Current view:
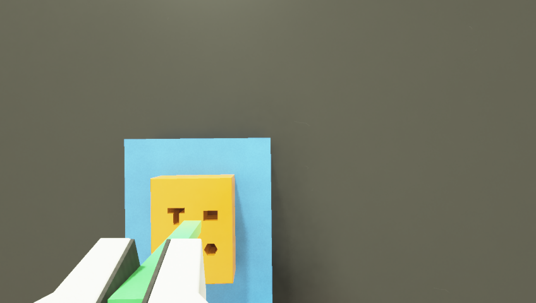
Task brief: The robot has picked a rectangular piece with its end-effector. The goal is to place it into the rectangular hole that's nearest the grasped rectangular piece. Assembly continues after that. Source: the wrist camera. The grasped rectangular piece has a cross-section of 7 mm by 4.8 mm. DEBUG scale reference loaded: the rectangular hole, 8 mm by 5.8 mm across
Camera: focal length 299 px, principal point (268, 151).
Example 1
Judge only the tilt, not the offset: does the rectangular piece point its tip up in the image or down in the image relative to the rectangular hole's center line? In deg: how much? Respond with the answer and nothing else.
0°

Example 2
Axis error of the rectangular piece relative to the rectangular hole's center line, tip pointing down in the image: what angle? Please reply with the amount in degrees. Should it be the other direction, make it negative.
0

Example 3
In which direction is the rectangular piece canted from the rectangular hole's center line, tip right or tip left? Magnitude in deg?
1° left

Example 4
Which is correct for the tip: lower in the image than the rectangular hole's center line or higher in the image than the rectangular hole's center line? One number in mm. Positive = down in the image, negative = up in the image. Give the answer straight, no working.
-5

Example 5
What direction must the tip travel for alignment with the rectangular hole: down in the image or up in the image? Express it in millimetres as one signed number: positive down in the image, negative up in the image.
5

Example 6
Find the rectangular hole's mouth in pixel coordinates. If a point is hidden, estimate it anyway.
(210, 215)

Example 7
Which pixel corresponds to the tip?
(192, 226)

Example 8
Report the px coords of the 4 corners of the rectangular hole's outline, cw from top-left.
(203, 210), (217, 210), (217, 220), (203, 221)

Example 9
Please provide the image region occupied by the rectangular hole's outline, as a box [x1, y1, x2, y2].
[203, 210, 217, 221]

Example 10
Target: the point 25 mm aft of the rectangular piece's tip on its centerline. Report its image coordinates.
(178, 244)

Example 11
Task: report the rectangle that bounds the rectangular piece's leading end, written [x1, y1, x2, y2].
[183, 220, 201, 232]

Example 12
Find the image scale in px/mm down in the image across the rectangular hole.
1.8

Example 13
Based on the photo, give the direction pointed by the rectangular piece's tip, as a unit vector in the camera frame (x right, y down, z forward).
[-0.06, 0.01, 1.00]

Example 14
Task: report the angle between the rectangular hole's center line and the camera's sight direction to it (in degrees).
14

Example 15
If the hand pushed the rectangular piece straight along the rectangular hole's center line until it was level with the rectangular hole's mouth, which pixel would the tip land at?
(208, 207)

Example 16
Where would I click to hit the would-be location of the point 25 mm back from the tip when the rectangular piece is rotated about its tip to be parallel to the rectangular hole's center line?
(176, 244)
